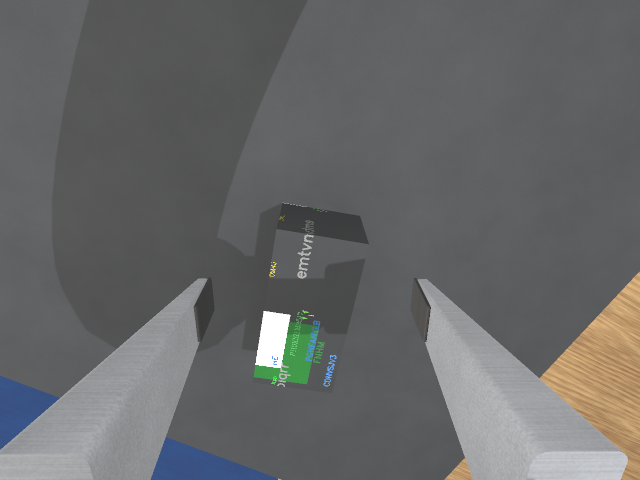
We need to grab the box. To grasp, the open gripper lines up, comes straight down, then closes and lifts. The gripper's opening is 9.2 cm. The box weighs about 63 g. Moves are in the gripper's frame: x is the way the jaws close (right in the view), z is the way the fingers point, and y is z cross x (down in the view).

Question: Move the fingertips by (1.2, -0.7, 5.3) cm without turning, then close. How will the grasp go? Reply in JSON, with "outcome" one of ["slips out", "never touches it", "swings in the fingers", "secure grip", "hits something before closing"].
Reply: {"outcome": "secure grip"}

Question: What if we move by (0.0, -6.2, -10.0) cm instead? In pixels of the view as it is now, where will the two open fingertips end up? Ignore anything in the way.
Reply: (57, 271) and (562, 272)

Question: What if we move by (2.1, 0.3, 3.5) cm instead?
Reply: (266, 266) and (434, 267)
